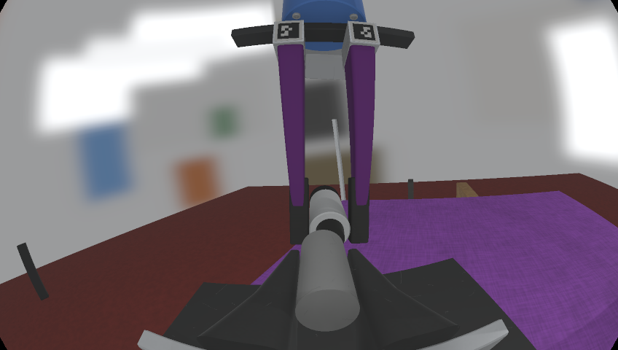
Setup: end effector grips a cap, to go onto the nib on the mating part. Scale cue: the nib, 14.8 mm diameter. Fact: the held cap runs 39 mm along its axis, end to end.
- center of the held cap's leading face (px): (322, 248)
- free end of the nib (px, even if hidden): (332, 245)
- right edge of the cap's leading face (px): (343, 245)
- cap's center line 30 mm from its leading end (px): (326, 293)
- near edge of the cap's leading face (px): (320, 229)
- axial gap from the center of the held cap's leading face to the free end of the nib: 3.6 mm
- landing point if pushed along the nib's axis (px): (322, 244)
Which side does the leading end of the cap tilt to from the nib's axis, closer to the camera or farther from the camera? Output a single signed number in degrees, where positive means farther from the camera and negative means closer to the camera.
2
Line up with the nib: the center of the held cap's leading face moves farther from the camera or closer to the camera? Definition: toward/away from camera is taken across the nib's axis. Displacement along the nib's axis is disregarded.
farther
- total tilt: 2°
